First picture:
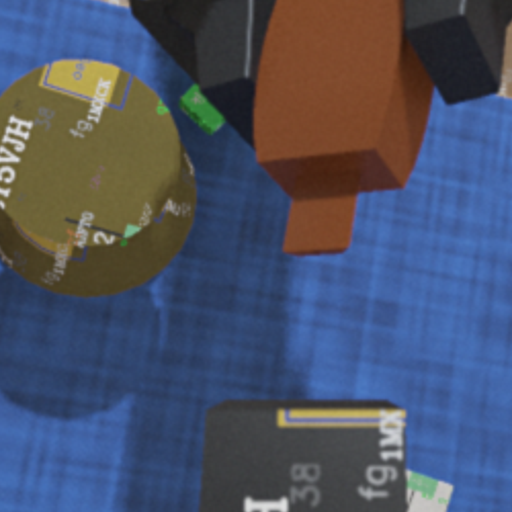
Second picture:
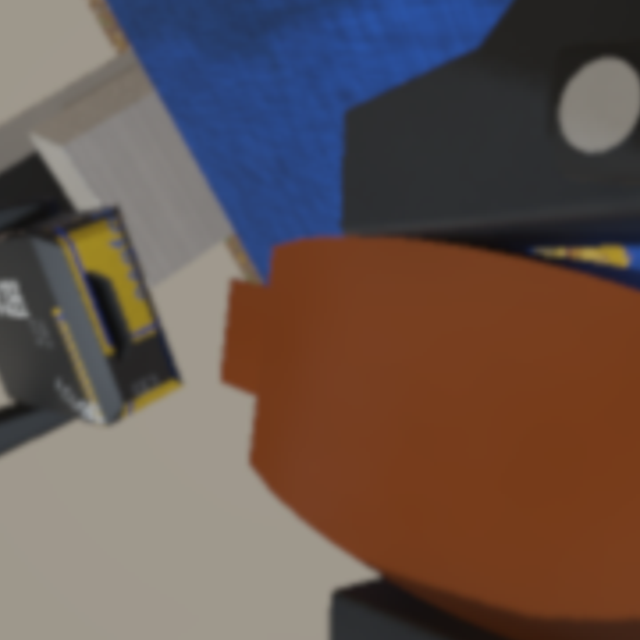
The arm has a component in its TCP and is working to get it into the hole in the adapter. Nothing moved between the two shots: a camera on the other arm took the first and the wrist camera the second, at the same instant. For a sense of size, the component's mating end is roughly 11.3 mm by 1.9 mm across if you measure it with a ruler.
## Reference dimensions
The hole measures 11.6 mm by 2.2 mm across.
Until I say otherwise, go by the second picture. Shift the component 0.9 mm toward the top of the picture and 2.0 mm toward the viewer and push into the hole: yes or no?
No. Tilt the component's back end 8° toward the top of the picture, pivoting on its leading end. Twist it 24° anticlockwise, as seen from its back end. Then make that move, and guide it straight in.
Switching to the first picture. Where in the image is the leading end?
(317, 252)
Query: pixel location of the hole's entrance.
(302, 406)
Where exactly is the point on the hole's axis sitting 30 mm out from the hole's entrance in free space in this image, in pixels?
(307, 216)
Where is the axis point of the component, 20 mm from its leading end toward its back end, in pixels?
(337, 139)
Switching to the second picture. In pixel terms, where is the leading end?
(231, 329)
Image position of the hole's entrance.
(112, 314)
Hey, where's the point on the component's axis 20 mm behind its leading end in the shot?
(358, 370)
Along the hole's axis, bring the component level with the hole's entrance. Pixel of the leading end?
(125, 322)
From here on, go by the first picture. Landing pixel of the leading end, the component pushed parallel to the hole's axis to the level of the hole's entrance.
(315, 409)
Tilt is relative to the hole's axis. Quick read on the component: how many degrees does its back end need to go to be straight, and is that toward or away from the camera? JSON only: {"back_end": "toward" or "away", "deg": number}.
{"back_end": "away", "deg": 3}
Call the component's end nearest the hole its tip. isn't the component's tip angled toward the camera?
no
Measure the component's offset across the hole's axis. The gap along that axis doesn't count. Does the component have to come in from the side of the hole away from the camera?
Yes
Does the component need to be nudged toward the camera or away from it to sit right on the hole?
Toward it
